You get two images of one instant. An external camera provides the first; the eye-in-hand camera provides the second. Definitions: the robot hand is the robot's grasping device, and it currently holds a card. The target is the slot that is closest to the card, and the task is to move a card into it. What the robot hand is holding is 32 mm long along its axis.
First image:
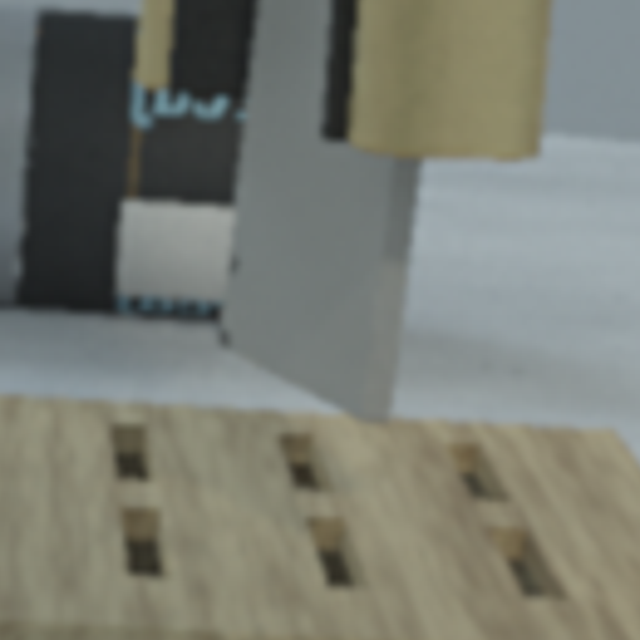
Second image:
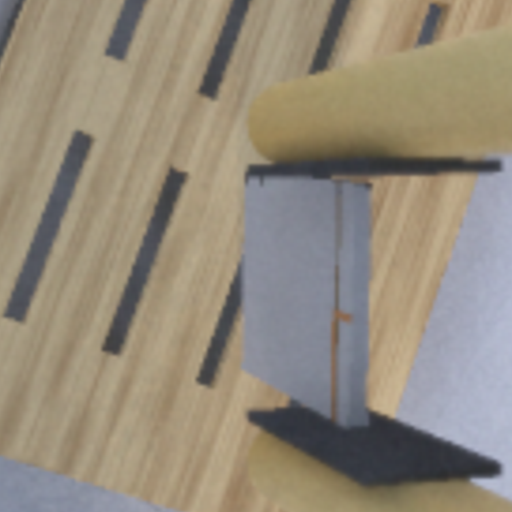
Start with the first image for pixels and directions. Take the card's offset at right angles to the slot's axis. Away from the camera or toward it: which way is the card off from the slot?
away
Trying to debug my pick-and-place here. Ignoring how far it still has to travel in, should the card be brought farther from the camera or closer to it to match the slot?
Closer
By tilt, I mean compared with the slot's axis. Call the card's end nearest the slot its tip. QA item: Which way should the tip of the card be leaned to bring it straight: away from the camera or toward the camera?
The tip should be leaned 1.9° toward the camera.
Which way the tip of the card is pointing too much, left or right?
It points too much to the left.
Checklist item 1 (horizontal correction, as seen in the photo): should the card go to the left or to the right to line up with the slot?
Right
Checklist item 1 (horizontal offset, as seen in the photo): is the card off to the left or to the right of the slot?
Left
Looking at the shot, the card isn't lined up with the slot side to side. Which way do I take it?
Right
